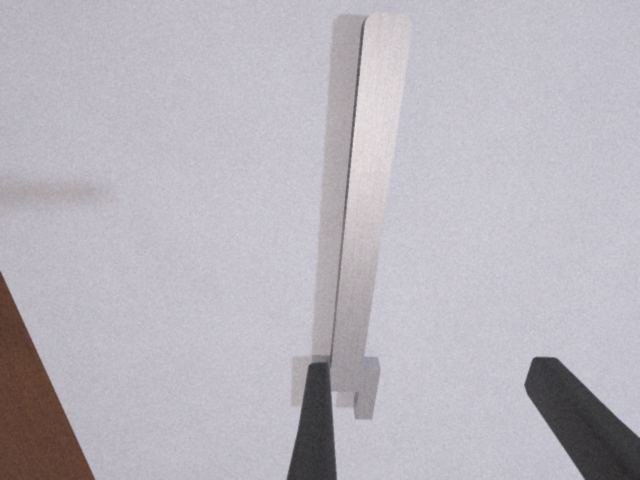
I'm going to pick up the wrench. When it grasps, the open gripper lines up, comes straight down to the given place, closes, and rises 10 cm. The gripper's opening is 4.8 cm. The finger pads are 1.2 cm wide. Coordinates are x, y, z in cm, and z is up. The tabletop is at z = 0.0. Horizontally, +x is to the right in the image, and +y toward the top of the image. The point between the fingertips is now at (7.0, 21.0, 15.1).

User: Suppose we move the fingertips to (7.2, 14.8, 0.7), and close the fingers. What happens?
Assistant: It's held firmly, and lifts cleanly.

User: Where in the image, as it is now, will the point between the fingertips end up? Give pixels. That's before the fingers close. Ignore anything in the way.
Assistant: (356, 281)
